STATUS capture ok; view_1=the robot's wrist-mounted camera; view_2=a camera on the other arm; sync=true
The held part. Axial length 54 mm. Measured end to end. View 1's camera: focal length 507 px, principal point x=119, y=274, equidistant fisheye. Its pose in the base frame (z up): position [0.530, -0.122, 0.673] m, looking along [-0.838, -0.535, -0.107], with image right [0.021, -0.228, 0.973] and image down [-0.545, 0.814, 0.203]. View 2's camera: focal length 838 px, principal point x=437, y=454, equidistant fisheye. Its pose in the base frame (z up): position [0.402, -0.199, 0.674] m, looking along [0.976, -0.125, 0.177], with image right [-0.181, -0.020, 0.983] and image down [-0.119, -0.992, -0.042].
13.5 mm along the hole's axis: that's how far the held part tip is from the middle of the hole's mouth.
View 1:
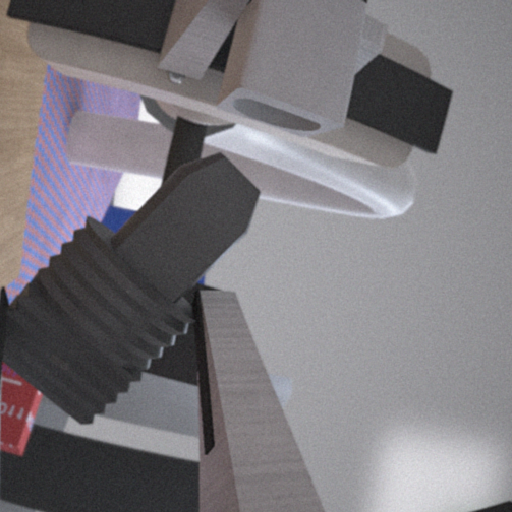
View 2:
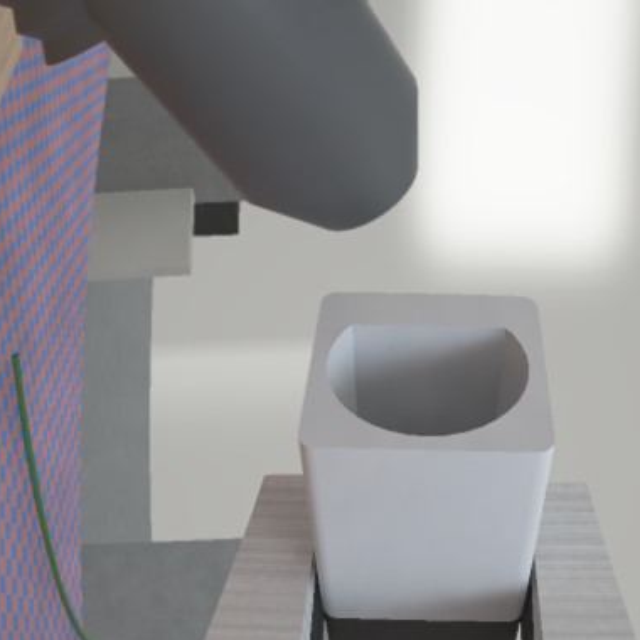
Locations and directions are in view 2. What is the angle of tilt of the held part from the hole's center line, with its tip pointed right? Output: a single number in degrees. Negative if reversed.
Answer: +28

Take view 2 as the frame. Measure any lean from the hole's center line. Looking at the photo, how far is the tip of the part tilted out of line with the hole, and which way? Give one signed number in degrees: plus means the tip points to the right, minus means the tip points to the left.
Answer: 28°

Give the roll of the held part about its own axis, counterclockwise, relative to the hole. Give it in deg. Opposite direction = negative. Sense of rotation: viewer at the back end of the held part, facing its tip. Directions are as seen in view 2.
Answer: 0

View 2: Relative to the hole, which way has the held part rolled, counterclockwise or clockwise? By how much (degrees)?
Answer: 0 degrees

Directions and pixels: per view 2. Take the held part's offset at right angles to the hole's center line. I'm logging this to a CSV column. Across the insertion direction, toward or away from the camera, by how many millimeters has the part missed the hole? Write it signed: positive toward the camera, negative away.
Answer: -6.9

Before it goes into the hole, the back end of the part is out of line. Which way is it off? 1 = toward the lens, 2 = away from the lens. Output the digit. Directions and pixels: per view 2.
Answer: 1

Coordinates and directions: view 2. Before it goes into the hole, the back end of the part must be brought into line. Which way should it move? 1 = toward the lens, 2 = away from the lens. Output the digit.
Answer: 2
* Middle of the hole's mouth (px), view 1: x=276, y=115
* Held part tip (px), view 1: x=240, y=172
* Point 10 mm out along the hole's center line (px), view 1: x=263, y=164
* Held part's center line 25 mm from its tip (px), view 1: x=140, y=272
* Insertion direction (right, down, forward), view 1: [0.26, -0.96, -0.14]
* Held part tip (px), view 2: x=365, y=186
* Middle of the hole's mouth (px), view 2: x=428, y=363
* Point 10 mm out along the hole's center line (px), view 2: x=430, y=267
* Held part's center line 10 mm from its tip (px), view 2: x=300, y=98
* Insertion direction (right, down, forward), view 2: [-0.03, 0.68, 0.73]
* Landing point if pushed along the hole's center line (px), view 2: x=369, y=314
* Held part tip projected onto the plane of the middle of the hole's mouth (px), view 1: x=259, y=99
